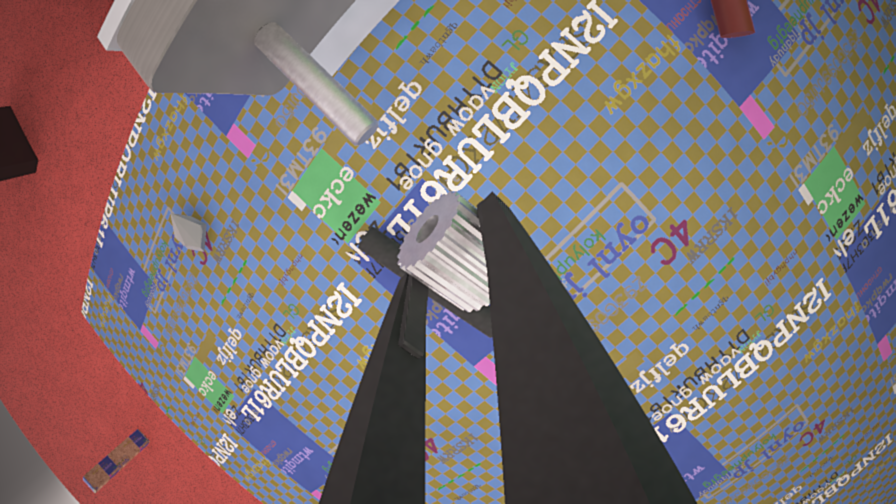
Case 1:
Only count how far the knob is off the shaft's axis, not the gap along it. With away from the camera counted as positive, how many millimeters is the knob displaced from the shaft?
4 mm
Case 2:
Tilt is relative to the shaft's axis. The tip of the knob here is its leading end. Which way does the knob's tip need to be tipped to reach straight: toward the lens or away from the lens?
Away from the lens, by 20°.
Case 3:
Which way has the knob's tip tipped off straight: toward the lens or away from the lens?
Toward the lens, by 20°.
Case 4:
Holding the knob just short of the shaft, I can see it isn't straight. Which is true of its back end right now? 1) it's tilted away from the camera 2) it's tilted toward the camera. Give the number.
1
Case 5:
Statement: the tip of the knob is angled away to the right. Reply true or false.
false
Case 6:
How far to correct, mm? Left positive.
-6 mm
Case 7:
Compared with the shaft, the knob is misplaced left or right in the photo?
Left
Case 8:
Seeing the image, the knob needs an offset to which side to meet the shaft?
The right
